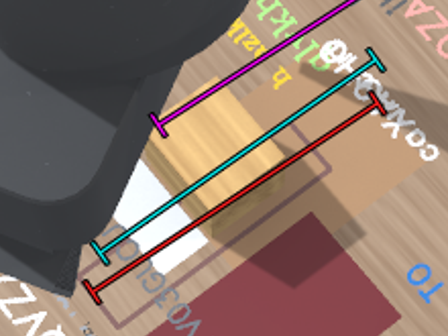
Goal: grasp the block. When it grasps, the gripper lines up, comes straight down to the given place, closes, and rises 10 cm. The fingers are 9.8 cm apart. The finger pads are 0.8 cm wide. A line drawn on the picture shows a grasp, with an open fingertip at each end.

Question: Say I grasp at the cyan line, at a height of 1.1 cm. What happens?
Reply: It's held firmly, and lifts cleanly.
